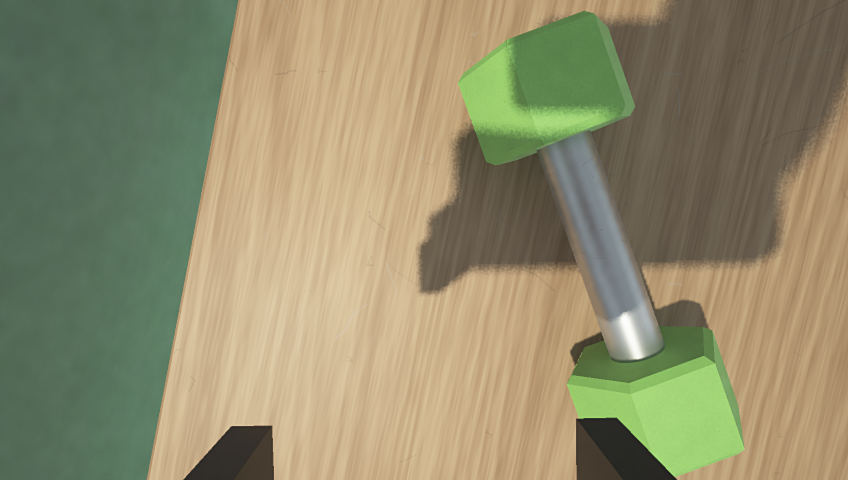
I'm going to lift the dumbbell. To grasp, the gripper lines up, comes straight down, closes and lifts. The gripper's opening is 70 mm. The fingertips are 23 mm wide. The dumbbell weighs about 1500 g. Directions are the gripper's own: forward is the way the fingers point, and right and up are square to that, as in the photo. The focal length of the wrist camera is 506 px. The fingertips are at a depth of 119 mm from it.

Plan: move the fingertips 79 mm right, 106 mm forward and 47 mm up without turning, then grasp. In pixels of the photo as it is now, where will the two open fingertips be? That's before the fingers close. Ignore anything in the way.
(520, 241) and (678, 238)

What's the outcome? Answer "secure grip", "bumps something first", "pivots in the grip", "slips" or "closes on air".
slips

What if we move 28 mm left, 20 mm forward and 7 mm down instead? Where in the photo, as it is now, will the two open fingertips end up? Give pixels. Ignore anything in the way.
(193, 461) and (449, 455)
